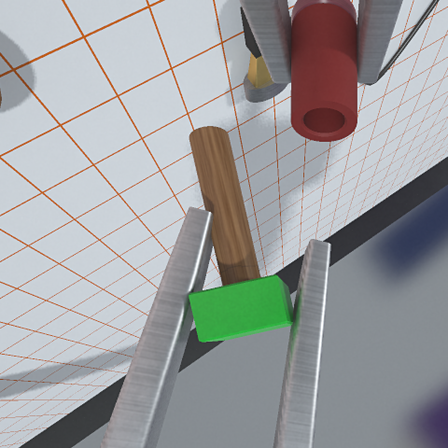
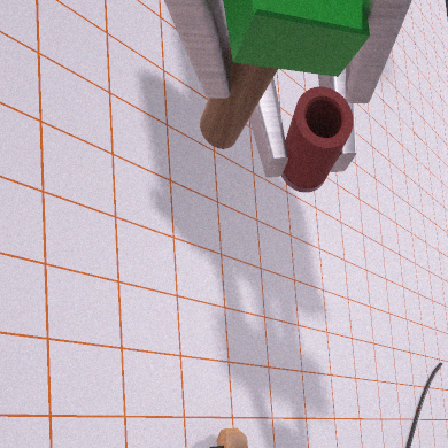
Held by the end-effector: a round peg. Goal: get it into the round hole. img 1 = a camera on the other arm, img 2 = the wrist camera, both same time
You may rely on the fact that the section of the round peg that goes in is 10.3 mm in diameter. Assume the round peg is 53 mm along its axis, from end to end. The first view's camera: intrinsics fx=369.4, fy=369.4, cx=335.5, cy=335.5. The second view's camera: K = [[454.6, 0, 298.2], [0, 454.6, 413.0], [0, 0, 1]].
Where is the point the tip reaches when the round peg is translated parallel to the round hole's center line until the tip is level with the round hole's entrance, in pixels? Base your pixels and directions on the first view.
[209, 129]
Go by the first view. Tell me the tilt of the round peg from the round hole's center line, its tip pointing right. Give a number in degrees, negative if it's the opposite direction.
-13
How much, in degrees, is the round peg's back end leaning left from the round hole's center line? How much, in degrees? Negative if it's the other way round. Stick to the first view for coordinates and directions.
-13
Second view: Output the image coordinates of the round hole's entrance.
[324, 117]
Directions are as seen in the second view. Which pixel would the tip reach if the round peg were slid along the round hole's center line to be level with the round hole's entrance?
[218, 133]
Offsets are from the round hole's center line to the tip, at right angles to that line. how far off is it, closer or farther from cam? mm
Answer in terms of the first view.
farther, 9 mm
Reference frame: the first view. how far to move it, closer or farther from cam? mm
closer, 9 mm
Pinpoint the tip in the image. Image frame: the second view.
[219, 128]
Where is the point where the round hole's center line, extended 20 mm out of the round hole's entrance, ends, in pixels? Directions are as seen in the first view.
[324, 199]
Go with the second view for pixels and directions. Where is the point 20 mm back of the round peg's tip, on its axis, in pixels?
[242, 81]
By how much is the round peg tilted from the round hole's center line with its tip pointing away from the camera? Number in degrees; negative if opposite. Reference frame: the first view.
-1
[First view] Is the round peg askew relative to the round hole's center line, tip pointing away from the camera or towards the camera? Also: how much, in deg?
1° towards
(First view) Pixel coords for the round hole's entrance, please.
[324, 123]
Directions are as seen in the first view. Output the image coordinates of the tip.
[209, 137]
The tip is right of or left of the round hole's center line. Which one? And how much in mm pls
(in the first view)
30 mm left
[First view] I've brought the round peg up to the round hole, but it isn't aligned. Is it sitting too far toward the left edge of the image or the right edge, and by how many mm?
The left edge, 30 mm
